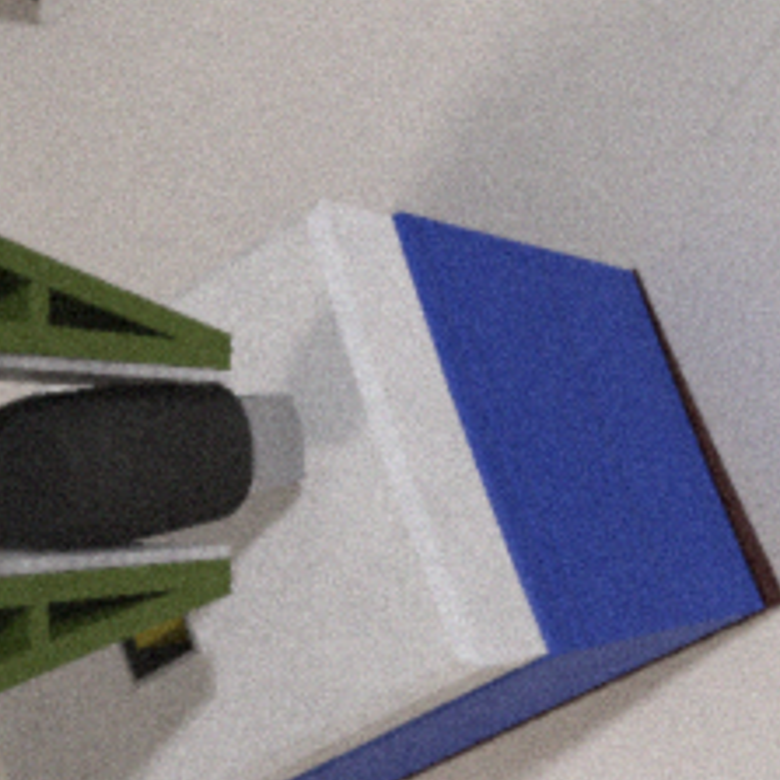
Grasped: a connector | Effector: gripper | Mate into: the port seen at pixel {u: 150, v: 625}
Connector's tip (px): (268, 436)
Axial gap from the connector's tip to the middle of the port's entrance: 3.5 mm
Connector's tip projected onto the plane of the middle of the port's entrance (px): (290, 437)

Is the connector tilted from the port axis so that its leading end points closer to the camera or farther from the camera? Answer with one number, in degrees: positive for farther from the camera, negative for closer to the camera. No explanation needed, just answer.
2

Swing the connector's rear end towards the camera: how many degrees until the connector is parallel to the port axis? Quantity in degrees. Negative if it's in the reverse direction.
-2

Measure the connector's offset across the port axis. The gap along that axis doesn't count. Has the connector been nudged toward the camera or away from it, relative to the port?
Toward it

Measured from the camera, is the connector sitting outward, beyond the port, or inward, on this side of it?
Inward

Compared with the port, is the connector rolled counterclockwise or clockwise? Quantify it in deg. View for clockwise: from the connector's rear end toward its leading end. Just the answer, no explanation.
Clockwise, 24 degrees

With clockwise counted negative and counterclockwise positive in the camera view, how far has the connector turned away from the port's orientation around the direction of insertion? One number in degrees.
-24°

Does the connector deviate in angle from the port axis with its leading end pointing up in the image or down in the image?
Up

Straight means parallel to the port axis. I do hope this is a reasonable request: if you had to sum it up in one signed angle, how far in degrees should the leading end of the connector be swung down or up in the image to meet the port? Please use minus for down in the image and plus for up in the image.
-6°
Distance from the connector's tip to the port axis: 24.5 mm
